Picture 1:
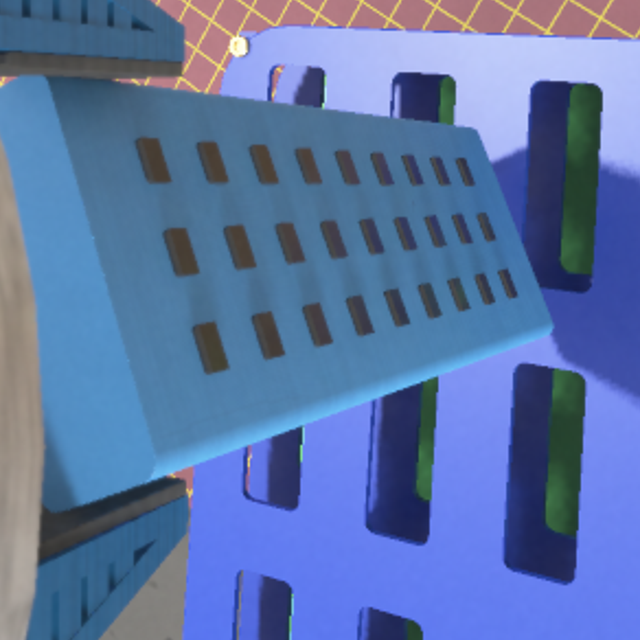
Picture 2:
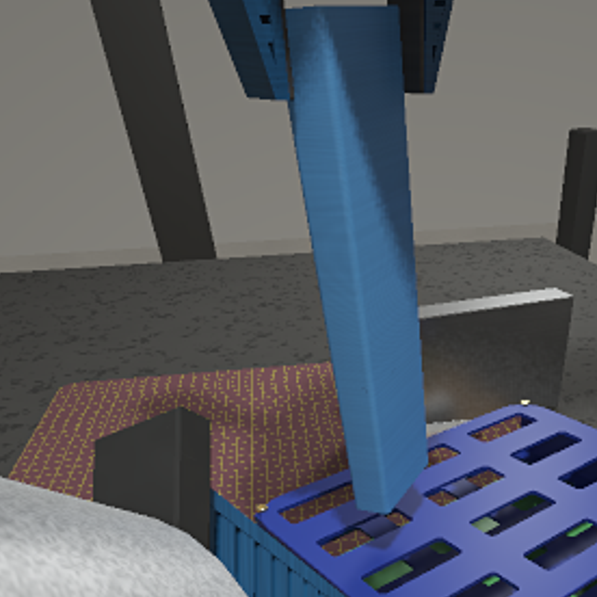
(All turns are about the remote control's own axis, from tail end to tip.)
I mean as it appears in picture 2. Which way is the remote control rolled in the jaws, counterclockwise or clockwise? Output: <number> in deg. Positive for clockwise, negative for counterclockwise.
-21.9

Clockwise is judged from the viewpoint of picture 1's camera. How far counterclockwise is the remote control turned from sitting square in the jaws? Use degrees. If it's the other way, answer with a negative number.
21.9
